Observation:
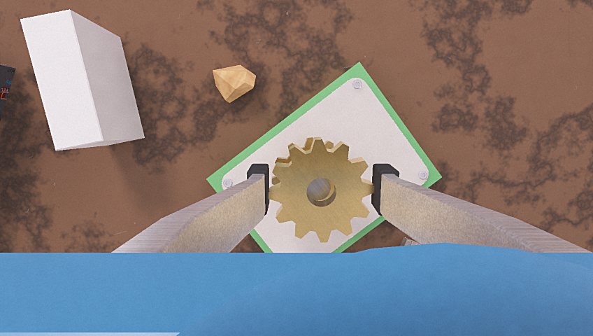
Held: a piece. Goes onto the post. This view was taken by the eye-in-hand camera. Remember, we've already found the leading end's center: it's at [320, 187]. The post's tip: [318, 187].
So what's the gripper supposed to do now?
Swing the piece's tail end 2.1° to the right and 5.3° toward the top of the picture, pivoting on its leading end. Move the piece 1.8 mm toward the bottom of the picture. Then guide it straight on.
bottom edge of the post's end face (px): [318, 200]
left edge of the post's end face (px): [305, 188]
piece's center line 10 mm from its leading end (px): [321, 192]
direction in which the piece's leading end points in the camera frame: [0.00, -0.20, 0.98]
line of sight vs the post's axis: 10.4°
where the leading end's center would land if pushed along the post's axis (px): [318, 184]
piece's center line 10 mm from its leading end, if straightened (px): [322, 190]
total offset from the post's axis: 1.8 mm
